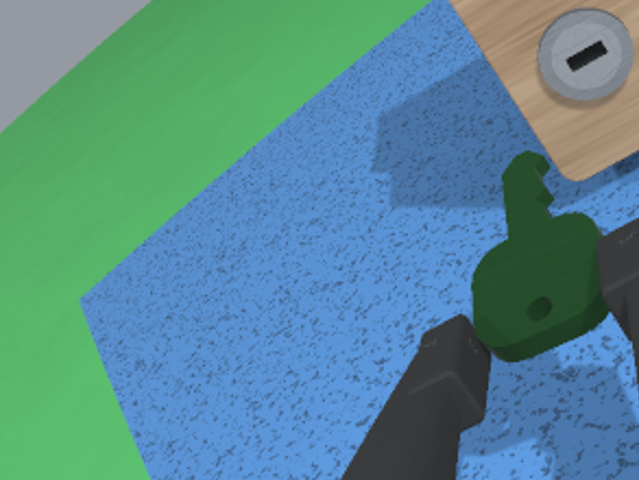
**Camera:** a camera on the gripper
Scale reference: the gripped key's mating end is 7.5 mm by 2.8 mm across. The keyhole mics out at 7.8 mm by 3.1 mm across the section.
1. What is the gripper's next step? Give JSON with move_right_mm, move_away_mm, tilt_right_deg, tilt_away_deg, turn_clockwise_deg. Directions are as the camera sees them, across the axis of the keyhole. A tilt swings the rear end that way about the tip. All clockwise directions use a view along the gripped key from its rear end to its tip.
{"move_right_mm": 14.9, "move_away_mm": 0.3, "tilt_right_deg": 3, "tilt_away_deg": -11, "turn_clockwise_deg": 0}
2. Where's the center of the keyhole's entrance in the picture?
(586, 56)
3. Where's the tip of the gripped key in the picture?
(525, 159)
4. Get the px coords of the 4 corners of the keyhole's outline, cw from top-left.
(564, 59), (600, 39), (608, 52), (572, 72)
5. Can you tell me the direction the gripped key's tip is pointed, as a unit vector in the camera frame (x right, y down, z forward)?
[-0.12, -0.64, 0.76]
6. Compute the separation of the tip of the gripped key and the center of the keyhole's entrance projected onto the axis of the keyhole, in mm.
36.0 mm
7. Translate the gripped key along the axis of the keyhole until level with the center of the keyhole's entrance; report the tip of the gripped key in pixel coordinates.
(510, 75)
